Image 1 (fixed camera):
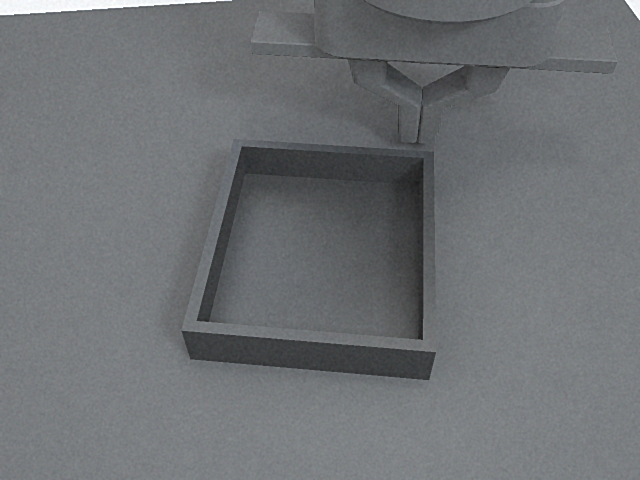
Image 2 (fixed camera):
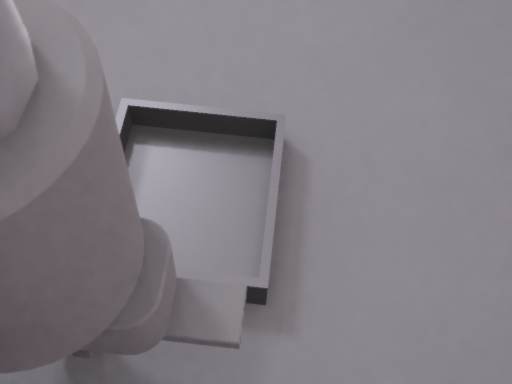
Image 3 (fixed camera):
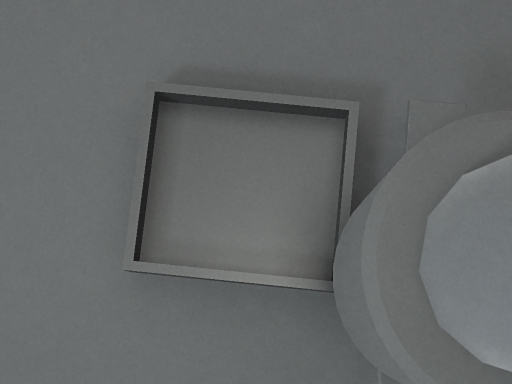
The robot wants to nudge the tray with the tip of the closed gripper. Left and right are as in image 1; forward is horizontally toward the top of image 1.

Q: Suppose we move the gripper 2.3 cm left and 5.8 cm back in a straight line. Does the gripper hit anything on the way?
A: Yes
